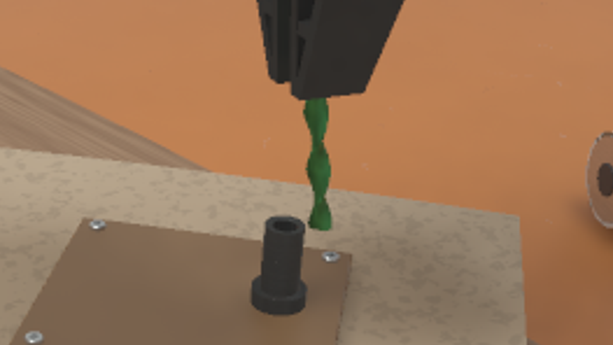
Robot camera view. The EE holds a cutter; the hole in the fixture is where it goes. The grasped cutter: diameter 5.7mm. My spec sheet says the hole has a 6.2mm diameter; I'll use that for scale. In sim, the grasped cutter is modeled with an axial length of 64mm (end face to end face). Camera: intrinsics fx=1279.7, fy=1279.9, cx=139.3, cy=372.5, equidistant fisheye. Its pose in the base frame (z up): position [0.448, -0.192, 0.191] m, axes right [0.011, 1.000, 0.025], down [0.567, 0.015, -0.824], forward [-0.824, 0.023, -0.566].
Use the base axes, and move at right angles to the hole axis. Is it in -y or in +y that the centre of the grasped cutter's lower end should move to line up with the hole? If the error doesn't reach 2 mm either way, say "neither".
-y
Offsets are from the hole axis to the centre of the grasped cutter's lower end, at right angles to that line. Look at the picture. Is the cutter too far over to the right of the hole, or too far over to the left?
right
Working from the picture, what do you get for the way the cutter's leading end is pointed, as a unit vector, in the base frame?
[-0.03, 0.13, -0.99]
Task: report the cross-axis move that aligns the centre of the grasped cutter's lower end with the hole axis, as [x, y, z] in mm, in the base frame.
[-6.9, -7.2, 0.0]
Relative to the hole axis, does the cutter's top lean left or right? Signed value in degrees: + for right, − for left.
-7
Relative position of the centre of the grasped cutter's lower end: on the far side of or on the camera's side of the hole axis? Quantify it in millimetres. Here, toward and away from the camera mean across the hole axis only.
Camera's side, 5.6 mm
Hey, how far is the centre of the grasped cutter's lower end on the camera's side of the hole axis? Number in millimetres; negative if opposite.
5.6
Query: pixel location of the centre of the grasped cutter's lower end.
[320, 227]
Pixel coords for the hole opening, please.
[285, 224]
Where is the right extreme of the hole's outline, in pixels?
[298, 226]
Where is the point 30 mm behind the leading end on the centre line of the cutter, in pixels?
[315, 110]
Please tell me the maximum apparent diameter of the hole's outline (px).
26 px
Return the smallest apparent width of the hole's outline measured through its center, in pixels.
12 px
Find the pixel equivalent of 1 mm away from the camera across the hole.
1.9
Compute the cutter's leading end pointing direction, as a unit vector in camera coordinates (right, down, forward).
[0.10, 0.80, 0.59]
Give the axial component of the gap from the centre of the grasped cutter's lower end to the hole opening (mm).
3.1 mm
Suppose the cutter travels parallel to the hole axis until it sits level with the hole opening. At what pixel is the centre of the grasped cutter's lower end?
[319, 239]
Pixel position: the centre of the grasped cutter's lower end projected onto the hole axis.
[286, 213]
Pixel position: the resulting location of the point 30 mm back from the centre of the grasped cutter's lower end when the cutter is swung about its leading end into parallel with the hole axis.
[332, 108]
